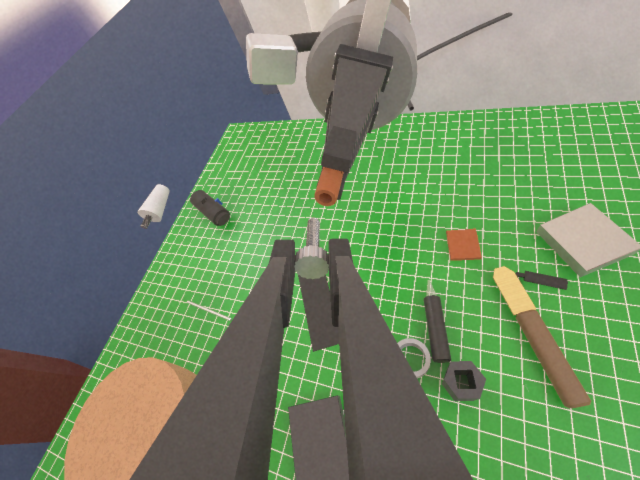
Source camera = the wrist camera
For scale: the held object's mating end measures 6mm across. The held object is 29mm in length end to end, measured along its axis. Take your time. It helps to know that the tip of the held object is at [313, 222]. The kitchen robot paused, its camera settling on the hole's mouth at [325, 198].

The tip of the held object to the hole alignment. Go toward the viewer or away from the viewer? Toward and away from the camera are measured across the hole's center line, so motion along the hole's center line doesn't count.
toward
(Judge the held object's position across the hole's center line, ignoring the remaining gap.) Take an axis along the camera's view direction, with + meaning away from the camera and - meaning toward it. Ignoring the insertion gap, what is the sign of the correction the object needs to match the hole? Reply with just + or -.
-
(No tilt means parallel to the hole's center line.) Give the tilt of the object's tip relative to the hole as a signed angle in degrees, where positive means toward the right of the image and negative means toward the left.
-9°
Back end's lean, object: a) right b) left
a
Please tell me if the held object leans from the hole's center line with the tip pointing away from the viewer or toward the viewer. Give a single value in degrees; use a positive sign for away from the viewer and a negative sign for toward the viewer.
10
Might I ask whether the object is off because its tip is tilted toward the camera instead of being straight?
No
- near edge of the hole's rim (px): [326, 193]
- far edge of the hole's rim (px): [323, 203]
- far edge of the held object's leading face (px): [312, 226]
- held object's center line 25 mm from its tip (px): [311, 260]
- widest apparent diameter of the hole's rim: 14 px
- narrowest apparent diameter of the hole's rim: 10 px
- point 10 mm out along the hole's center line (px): [321, 212]
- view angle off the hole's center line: 44°
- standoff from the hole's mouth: 10.4 mm
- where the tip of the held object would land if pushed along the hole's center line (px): [318, 206]
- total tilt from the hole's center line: 13°
